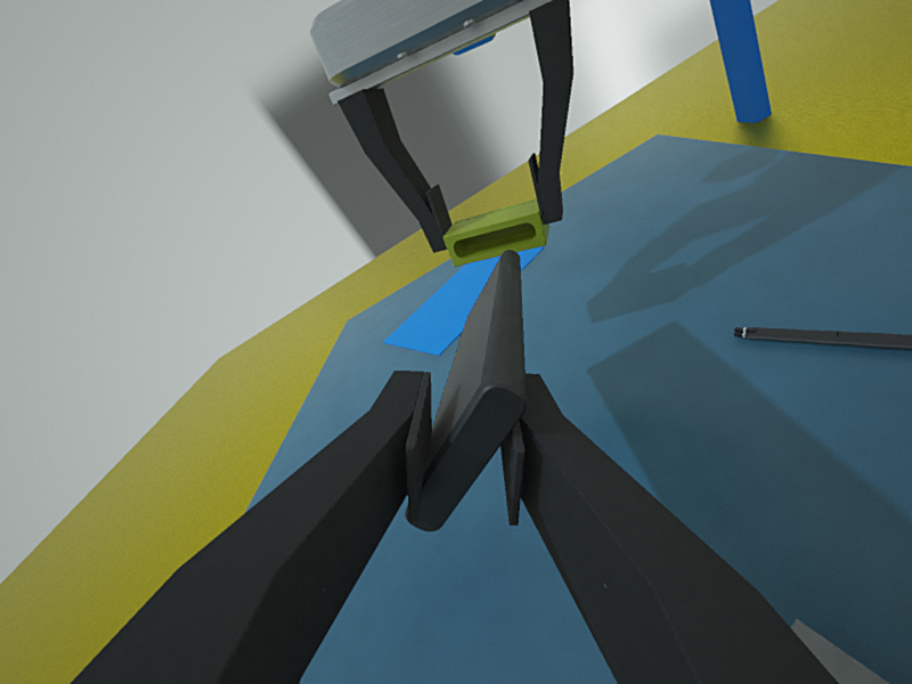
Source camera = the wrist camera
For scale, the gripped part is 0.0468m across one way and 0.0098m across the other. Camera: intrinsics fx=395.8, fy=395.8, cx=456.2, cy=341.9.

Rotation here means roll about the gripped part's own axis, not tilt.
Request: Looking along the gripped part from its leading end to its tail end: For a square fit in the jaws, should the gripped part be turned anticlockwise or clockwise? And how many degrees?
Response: 26° clockwise
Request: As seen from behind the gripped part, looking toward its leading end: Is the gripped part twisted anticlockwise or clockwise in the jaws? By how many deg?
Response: 26° clockwise
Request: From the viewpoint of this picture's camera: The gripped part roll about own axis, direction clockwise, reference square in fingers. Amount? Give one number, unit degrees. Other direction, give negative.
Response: 26
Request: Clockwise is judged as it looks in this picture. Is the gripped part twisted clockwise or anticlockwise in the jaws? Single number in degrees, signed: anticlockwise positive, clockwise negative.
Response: -26
